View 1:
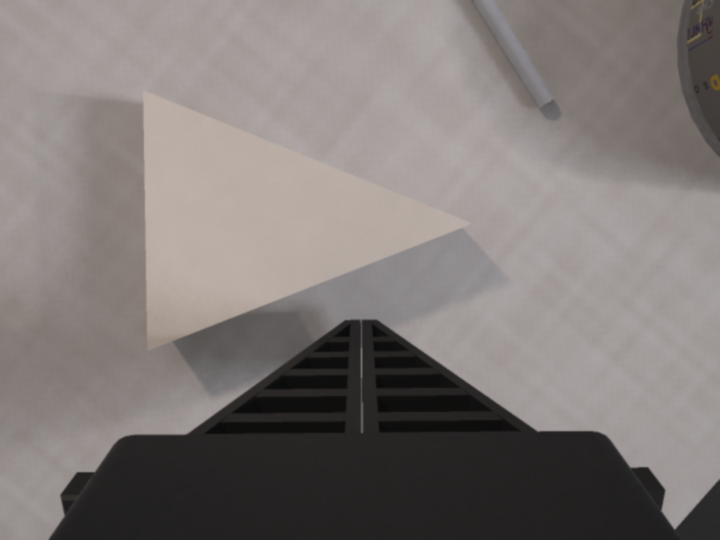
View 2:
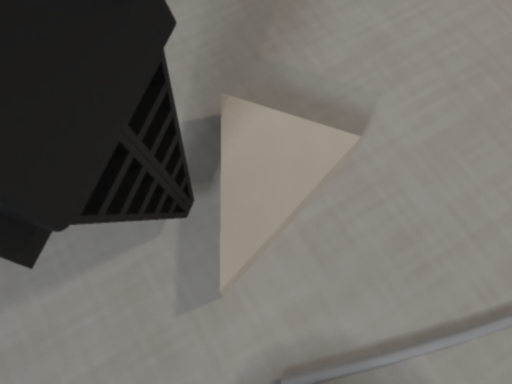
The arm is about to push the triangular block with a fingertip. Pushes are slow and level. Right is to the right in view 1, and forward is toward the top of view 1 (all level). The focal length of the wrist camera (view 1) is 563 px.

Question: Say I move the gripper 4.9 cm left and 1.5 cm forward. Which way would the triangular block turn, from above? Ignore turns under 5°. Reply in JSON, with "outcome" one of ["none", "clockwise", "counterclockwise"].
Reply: {"outcome": "clockwise"}
